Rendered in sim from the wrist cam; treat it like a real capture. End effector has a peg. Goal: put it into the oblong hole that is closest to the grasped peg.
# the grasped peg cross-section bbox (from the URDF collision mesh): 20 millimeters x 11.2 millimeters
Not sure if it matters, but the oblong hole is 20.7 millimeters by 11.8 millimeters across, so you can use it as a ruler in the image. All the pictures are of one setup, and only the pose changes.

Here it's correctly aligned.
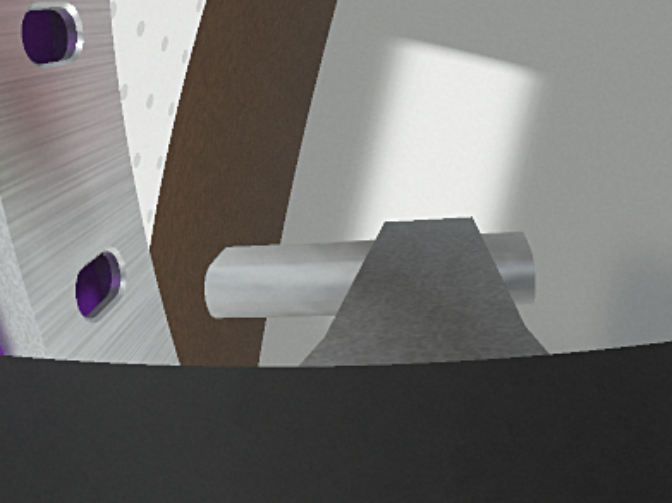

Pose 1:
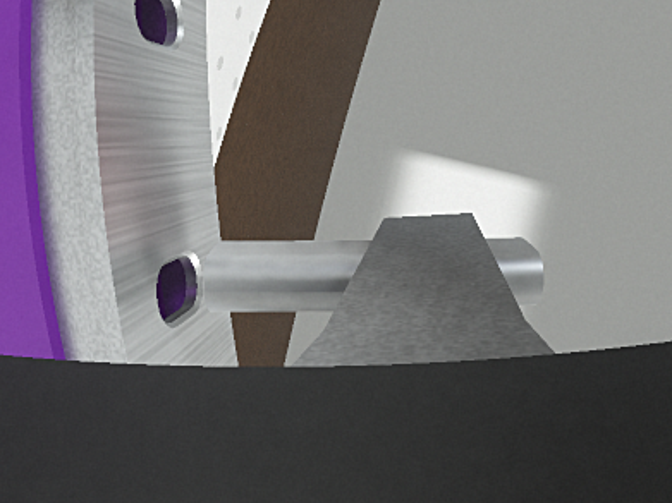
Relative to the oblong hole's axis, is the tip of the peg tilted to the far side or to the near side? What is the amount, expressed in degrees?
9 degrees to the near side
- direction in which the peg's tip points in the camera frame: [-0.99, 0.01, -0.14]
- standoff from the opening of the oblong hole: 9.0 mm

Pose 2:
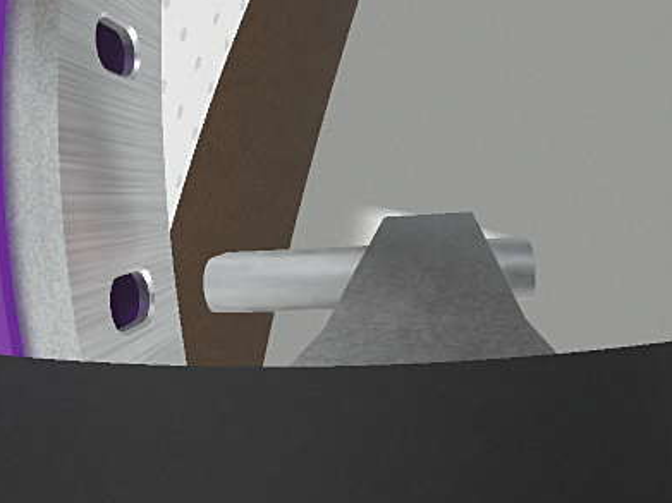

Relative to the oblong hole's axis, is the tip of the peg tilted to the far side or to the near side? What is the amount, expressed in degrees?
4 degrees to the far side
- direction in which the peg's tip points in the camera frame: [-1.00, 0.06, 0.02]
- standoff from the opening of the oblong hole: 21.6 mm

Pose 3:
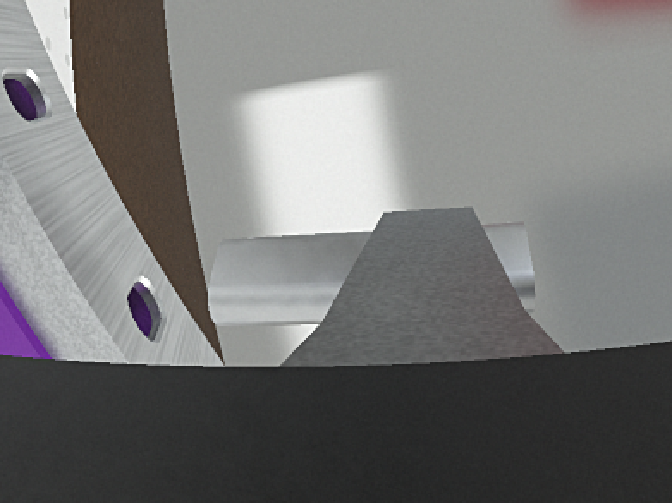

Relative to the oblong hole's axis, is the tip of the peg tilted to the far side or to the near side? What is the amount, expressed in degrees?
12 degrees to the far side
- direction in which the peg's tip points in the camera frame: [-1.00, 0.06, 0.02]
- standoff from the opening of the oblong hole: 22.0 mm

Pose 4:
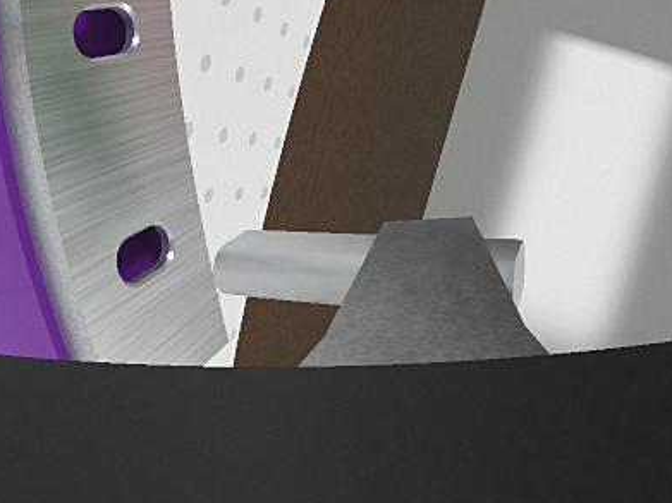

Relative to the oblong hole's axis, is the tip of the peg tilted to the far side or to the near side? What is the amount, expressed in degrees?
0 degrees
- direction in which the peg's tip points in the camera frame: [-0.96, -0.02, 0.26]
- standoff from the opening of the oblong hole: 29.6 mm

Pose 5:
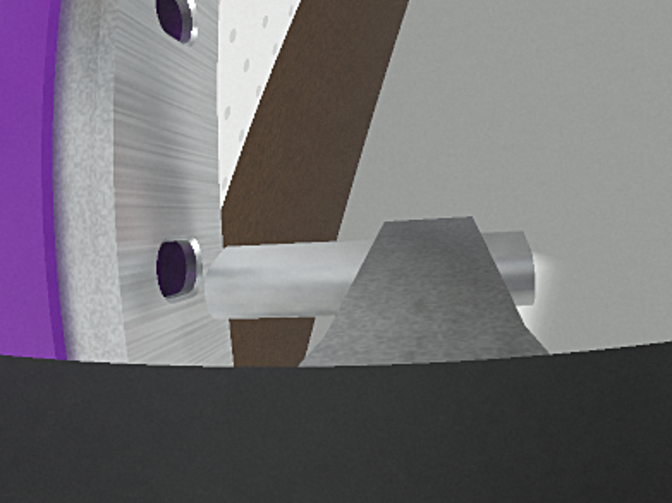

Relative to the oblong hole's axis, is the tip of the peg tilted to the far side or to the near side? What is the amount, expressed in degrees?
0 degrees
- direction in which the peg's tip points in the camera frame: [-1.00, 0.06, 0.02]
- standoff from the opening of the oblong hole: 8.8 mm

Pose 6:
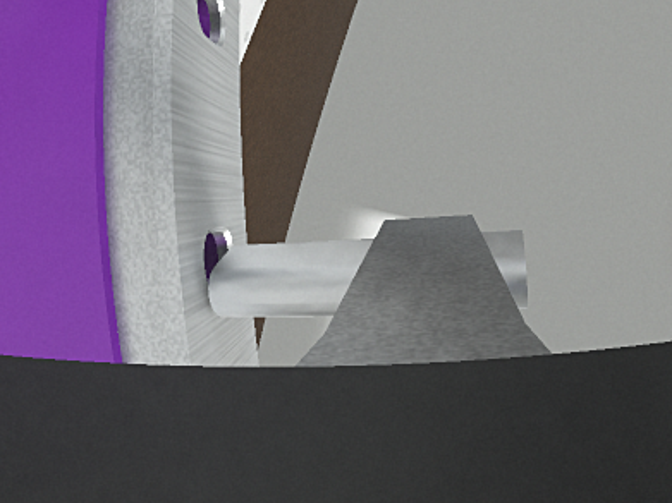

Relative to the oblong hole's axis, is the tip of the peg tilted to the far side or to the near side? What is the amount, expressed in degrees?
11 degrees to the far side
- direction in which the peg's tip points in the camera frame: [-0.99, 0.06, 0.13]
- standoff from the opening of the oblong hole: 2.7 mm

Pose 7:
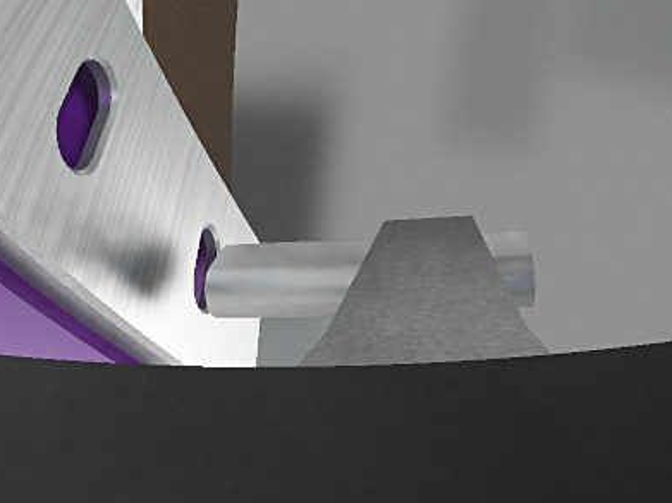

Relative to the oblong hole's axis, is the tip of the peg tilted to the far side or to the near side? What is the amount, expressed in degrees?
0 degrees
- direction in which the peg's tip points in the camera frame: [-1.00, 0.05, 0.02]
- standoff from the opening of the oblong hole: 9.5 mm
